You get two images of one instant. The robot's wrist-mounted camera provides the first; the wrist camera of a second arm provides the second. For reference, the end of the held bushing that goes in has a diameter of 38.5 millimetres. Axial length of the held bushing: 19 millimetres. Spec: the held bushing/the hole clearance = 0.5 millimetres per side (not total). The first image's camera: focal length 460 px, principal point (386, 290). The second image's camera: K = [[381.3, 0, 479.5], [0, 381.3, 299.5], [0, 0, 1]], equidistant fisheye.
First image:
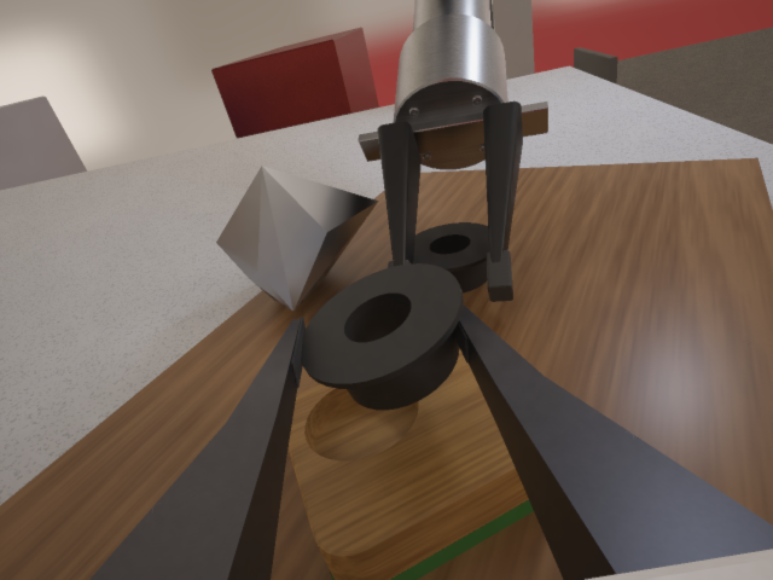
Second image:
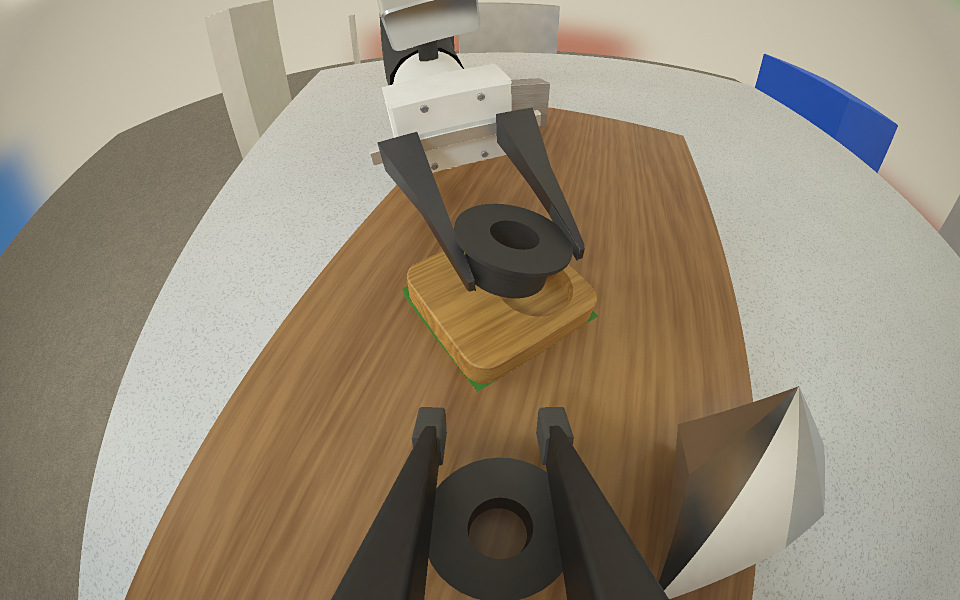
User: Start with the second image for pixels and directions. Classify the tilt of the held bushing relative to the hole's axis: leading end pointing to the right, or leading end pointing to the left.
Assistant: Left
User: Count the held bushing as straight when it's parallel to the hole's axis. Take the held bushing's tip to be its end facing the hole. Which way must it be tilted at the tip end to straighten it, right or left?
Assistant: right
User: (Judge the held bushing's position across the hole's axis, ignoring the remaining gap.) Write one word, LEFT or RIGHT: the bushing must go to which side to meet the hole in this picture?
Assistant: RIGHT
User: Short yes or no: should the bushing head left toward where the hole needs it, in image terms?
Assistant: No
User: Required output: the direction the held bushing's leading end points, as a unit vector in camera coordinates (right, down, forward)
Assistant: [-0.18, 0.72, 0.67]
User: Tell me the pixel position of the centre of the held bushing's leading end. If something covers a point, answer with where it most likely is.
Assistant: (505, 269)
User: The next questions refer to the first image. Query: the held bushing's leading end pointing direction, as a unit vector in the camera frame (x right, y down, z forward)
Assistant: [0.39, 0.77, 0.51]
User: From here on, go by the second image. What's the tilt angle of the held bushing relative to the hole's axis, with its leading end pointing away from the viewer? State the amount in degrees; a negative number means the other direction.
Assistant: -9.5
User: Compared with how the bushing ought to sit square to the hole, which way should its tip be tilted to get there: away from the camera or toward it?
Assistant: Away from the camera
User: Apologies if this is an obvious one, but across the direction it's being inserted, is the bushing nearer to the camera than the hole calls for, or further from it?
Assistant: nearer
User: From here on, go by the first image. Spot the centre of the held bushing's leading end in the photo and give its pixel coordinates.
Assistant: (401, 361)
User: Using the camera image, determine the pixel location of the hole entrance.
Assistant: (361, 413)
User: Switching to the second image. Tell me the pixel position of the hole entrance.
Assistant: (535, 284)
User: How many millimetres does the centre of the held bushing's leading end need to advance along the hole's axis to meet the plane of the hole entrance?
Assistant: 16 mm
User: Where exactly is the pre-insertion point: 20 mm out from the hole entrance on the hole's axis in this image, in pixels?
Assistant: (541, 256)
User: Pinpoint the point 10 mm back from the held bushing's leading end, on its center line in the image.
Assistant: (510, 251)
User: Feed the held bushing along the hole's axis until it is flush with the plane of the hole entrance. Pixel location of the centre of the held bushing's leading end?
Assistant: (502, 292)
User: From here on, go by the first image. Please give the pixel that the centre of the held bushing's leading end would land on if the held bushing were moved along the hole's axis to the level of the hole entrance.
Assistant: (412, 400)
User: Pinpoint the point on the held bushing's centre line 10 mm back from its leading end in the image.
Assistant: (389, 338)
